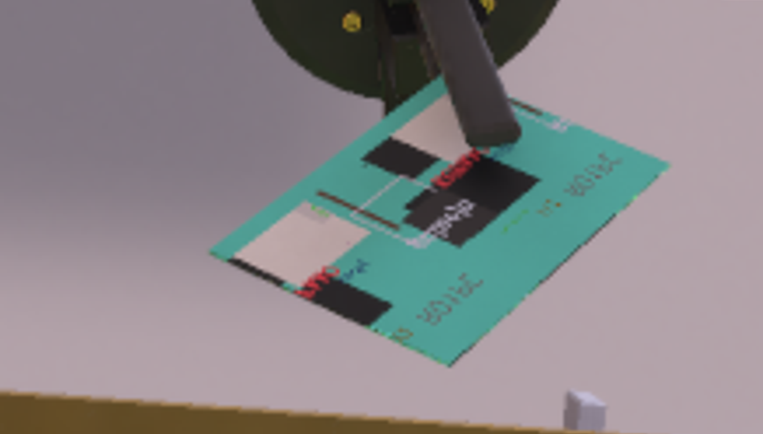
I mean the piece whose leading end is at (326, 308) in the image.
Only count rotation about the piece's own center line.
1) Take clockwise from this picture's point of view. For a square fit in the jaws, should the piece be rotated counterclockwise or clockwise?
Counterclockwise
